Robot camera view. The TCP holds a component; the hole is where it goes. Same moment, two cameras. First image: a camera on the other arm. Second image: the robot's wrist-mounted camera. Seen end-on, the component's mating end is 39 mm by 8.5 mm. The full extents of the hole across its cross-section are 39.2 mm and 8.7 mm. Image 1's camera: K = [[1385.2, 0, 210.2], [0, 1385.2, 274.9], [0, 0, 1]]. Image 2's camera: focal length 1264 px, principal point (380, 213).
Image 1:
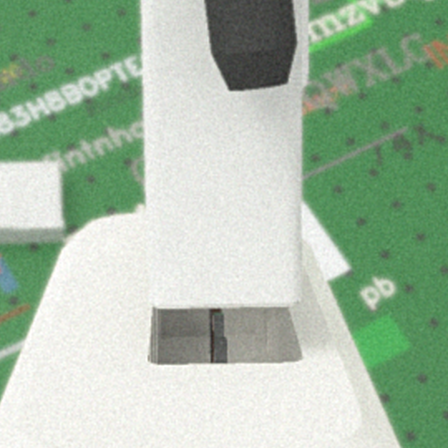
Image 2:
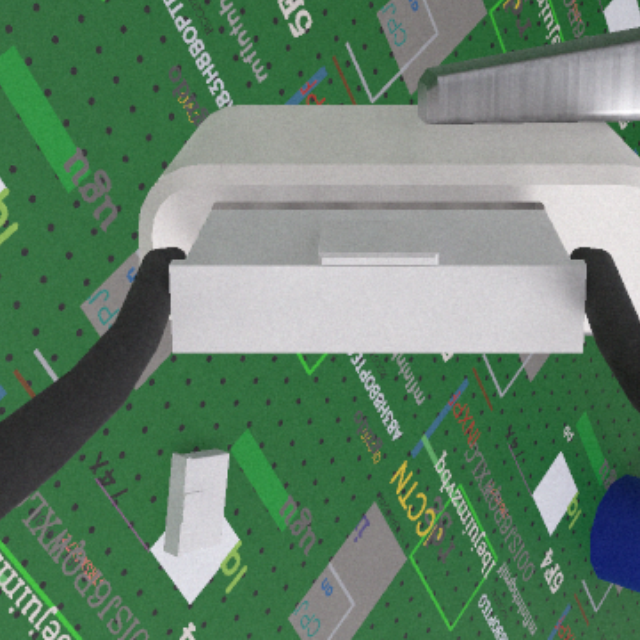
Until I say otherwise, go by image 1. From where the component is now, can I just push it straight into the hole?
Yes. It's lined up and straight, so slide it straight in.
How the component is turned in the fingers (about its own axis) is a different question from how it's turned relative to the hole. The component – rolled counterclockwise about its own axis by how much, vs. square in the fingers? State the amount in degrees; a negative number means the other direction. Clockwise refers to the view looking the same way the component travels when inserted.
0
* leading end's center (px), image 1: (216, 237)
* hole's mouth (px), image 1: (217, 281)
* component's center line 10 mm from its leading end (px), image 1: (215, 91)
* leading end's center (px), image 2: (378, 244)
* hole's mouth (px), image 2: (378, 237)
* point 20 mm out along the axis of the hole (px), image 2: (378, 288)
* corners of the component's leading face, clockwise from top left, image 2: (208, 208), (547, 208), (545, 279), (211, 279)
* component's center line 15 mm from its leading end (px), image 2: (378, 283)
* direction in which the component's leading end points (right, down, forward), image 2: [0.00, -0.25, 0.97]
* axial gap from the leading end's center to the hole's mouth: 3 mm
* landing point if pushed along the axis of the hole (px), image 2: (378, 237)
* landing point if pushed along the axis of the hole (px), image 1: (217, 281)
